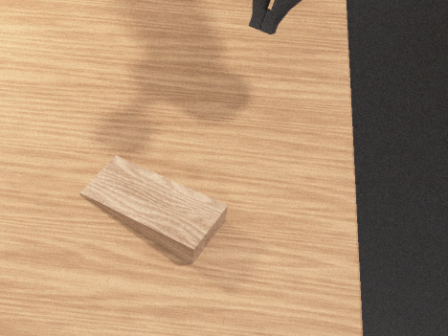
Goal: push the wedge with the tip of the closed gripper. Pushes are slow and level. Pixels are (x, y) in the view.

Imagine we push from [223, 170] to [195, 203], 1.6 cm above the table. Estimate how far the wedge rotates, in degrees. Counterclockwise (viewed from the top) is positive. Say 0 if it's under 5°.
-8
